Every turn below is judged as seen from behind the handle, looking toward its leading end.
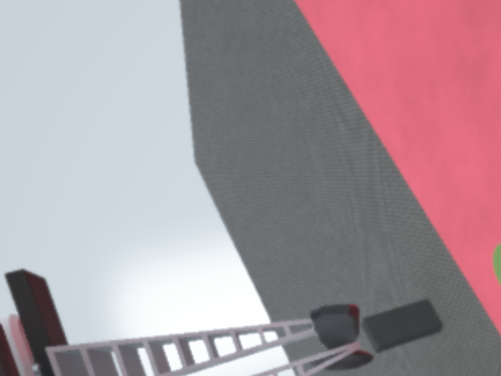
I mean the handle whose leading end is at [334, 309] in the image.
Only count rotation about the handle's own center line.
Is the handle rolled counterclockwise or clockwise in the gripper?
Counterclockwise

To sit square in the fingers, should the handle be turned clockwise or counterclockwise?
Clockwise
